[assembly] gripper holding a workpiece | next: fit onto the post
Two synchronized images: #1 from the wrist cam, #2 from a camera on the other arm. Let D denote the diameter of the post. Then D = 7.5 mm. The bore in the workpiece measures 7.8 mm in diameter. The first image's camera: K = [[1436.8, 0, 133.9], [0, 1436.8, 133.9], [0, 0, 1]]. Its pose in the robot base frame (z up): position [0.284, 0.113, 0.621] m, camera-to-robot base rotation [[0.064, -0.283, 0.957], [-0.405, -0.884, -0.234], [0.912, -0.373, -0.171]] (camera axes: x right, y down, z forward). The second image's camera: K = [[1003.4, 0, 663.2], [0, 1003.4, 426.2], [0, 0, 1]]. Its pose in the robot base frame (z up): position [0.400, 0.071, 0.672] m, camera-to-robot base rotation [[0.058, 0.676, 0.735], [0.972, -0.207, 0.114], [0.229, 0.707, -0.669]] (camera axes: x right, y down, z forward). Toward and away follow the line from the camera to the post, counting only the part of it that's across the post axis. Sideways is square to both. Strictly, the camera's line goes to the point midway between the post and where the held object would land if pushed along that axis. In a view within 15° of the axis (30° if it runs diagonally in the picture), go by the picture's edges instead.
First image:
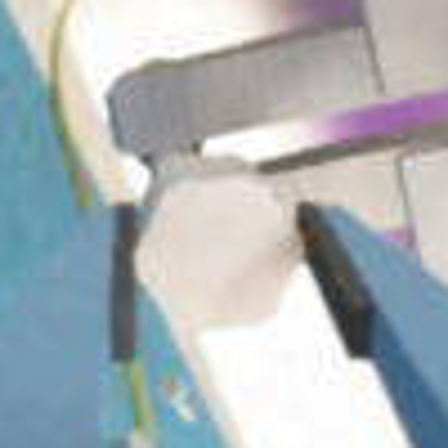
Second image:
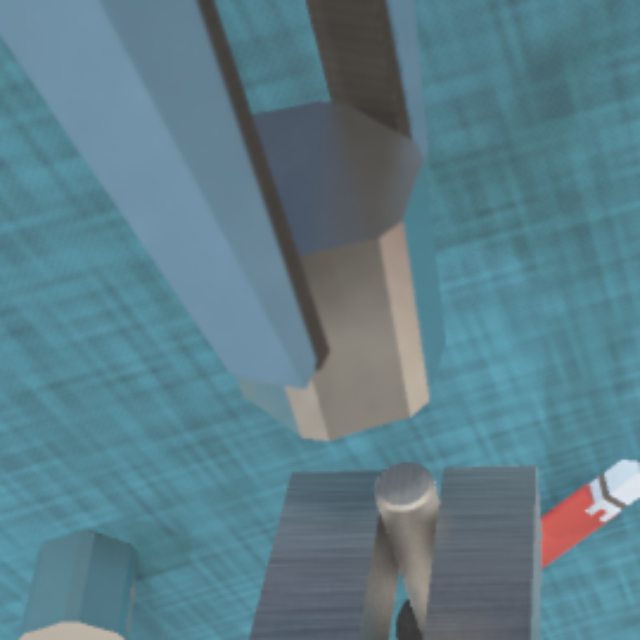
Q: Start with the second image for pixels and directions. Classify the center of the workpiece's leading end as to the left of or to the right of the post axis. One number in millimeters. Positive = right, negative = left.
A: -2.2
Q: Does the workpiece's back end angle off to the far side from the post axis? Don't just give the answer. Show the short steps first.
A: If it were straight, the workpiece would be seen about 44° from end-on
It's seen about 42° from end-on
Its back end leans 44 - 42 = 2° to the near side, so its leading end points to the far side
Final answer: No
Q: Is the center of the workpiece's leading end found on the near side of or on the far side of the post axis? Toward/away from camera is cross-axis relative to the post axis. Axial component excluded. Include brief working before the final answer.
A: Leading end at (345, 361), post at (403, 483)
Gap along the axis ≈ 28.0 mm
Pushed straight on, it lands at (393, 512)
Its miss has a component of 24.7 px to the near side
Scale that way ≈ 6.55 px/mm
Offset = 24.7 / 6.55 = 3.8 mm
Final answer: Near side
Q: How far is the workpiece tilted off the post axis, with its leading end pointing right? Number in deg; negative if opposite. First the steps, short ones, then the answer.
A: Leading end at (345, 361)
20 mm back along its center line: (307, 207)
If it were straight, that would be at (295, 205)
The difference has a component of 11.1 px right
At about 12.26 px/mm, that's 11.1 / 12.26 = 0.9 mm
Its back end leans asin(0.9 / 20) = 3° that way, so its leading end points left
Final answer: -3
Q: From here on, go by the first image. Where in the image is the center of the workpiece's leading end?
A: (209, 220)
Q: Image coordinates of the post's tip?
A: (172, 179)
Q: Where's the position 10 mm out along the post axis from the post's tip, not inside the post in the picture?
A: (174, 193)
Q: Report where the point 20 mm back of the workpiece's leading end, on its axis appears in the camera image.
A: (218, 250)
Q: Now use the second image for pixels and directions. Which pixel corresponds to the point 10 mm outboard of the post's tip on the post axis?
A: (389, 435)
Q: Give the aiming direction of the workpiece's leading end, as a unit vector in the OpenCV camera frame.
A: [-0.09, 0.60, 0.79]
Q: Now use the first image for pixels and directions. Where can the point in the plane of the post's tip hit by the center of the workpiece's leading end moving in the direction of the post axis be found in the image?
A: (200, 178)
